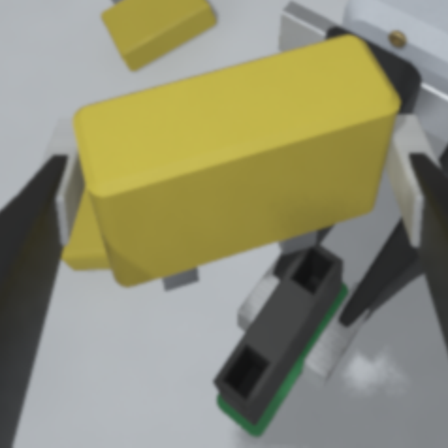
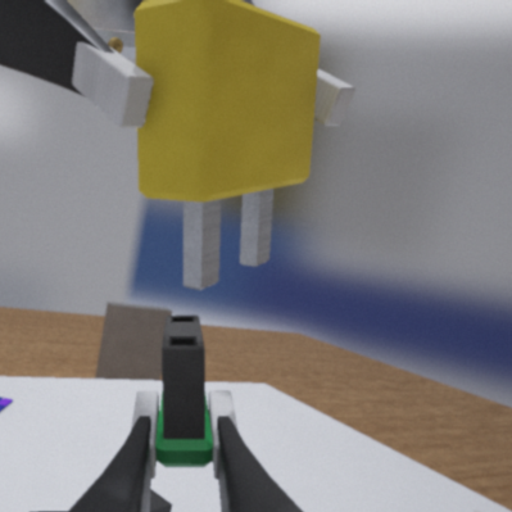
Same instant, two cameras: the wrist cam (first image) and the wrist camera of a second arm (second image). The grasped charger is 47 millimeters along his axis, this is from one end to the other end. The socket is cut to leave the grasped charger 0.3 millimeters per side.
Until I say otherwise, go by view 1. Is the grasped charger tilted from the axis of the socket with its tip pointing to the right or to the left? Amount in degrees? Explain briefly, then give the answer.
Tip at (237,259)
30 mm back along its center line: (236,170)
If it were straight, that would be at (220,195)
The difference has a component of 20.0 px to the right
At about 6.64 px/mm, that's 20.0 / 6.64 = 3.0 mm
Its rear end leans asin(3.0 / 30) = 6° that way, so its tip points to the left
=> left, 6°
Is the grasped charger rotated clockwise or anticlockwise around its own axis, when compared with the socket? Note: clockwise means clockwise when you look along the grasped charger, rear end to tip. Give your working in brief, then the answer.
Across its tip, its midline runs from (162,282) to (310,236)
Matched to the socket, that would run from (189,322) to (281,202)
So it's rolled about 35° clockwise
=> clockwise
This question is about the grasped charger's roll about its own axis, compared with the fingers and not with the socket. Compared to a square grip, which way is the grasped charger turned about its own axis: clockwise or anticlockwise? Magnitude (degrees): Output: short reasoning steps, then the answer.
Across its tip, its midline runs from (162,282) to (310,236)
Square in the fingers, that would run from (159,258) to (316,259)
So it's rolled about 18° anticlockwise
=> anticlockwise, 18°
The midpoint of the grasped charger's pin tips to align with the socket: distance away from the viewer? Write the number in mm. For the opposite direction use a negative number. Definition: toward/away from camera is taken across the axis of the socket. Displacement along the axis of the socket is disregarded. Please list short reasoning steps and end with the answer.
View 1: tip at (237,259), socket at (280,319)
View 2: tip at (229,273), socket at (182,328)
Let g be the gap along the axis, d the offset away from view 1's camera, and s the offset to the right in view 1
s ≈ -5.3 mm
In view 1 it looks 10.7 mm out along the axis: 0.24 g + 0.97 d + 0.07 s = 10.7
In view 2 it looks 11.4 mm out along the axis: 0.98 g - 0.14 d - 0.16 s = 11.4
Solving: g = 12.0 mm, d = 8.5 mm
=> -8.5
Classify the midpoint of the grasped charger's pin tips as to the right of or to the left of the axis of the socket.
left
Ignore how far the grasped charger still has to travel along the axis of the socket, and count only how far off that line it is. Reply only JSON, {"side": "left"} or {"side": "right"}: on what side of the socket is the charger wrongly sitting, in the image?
{"side": "left"}
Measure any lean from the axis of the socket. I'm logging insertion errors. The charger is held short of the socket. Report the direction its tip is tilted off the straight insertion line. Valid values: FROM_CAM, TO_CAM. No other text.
TO_CAM
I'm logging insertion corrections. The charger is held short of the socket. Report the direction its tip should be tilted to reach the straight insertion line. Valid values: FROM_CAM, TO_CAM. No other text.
FROM_CAM
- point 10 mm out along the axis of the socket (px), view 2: (182,282)
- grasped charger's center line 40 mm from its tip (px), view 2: (237,61)
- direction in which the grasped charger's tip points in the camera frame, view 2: [0.02, 0.95, 0.32]
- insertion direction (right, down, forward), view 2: [0.02, 0.98, 0.17]
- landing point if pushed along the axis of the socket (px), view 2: (229,330)
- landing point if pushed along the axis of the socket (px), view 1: (243,279)
